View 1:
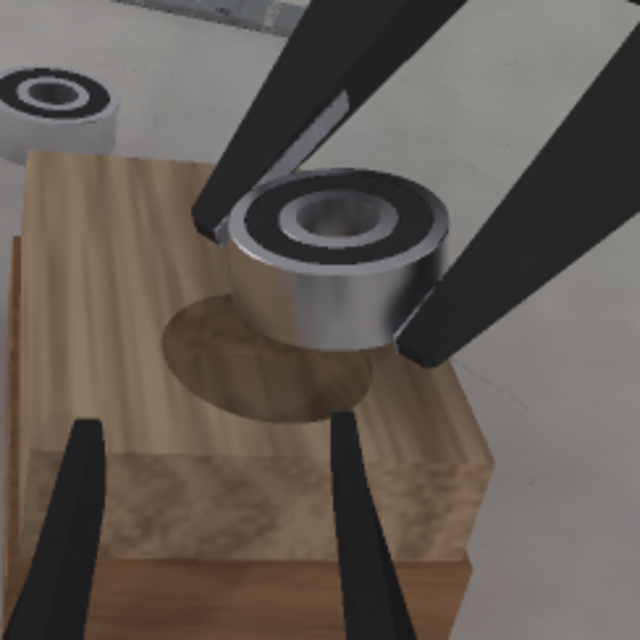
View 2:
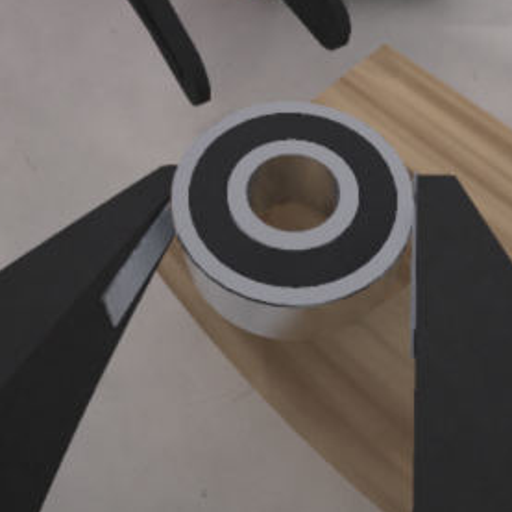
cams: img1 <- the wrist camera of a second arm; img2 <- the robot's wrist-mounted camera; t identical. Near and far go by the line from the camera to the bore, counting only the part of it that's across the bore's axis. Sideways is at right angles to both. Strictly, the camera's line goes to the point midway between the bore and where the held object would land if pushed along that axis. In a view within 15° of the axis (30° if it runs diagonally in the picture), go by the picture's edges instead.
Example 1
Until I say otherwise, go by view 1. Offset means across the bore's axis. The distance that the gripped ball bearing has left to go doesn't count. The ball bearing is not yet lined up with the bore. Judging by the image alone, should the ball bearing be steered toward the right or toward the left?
Toward the left
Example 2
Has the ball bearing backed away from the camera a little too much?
Yes
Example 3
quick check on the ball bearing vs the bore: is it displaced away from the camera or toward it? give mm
away from the camera, 5 mm
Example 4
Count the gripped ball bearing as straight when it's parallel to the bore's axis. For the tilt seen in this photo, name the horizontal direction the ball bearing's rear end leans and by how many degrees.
Left, 12°
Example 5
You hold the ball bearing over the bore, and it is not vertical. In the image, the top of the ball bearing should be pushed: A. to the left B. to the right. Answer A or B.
B
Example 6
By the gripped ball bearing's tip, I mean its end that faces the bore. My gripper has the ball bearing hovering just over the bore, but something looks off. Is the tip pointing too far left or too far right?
Too far right.
